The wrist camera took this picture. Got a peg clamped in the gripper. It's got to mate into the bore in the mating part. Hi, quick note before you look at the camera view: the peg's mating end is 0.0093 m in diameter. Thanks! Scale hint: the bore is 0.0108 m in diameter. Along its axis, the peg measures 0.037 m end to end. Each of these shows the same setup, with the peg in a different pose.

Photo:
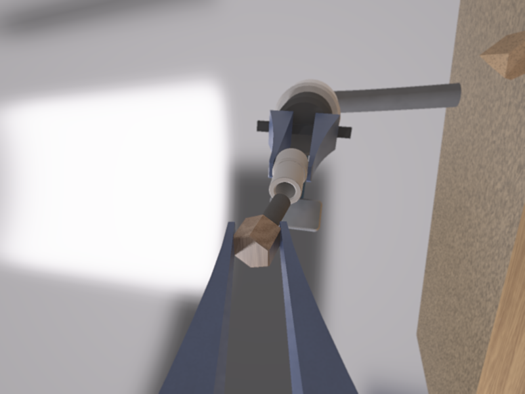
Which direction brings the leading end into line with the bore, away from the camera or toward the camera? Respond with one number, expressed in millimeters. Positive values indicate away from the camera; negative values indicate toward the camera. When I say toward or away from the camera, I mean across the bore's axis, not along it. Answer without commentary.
2
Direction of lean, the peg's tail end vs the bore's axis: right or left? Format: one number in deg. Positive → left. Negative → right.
12
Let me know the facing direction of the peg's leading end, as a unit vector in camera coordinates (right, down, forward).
[0.40, -0.56, 0.73]

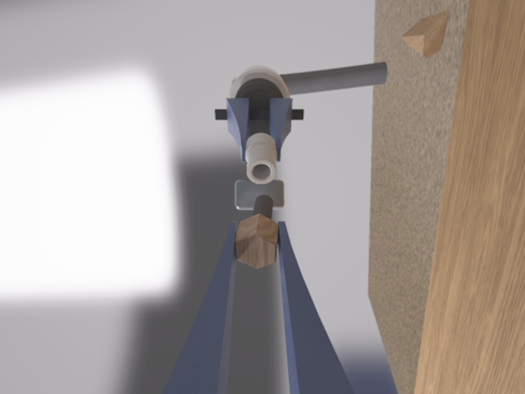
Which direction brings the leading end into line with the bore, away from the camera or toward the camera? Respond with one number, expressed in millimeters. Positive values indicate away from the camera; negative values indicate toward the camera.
1
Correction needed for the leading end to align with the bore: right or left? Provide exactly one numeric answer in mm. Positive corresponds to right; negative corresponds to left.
-1
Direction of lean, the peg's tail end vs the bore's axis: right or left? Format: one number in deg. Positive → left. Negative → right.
7
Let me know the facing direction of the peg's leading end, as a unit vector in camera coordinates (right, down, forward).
[0.10, -0.53, 0.84]

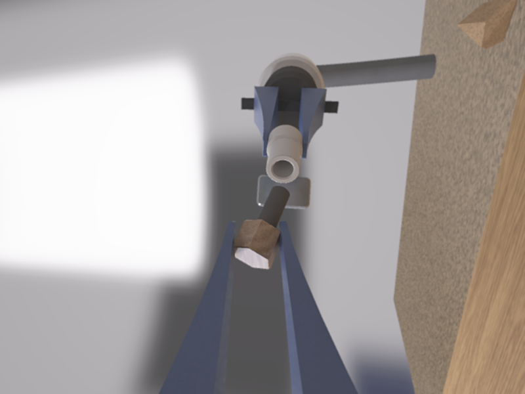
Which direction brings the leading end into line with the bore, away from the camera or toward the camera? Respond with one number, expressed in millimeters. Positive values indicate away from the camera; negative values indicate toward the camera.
-2
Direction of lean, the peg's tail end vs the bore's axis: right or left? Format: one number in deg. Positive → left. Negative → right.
16
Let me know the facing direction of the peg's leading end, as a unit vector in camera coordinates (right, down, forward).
[0.37, -0.75, 0.54]
